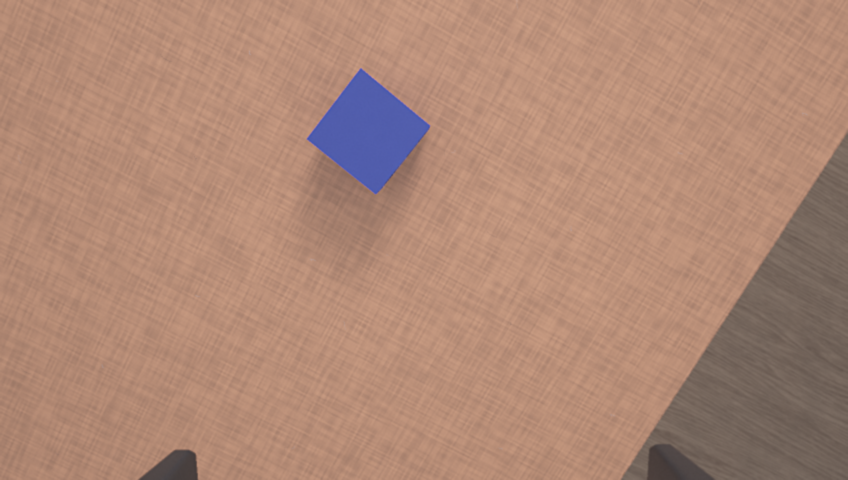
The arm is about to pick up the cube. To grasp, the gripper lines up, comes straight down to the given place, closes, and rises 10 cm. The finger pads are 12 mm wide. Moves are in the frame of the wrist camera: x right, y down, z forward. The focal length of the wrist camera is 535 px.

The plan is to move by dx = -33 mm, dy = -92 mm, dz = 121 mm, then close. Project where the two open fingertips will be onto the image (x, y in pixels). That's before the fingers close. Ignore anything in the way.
(239, 133) and (451, 131)

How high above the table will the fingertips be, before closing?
22 mm

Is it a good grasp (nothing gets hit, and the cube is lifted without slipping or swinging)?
Yes.
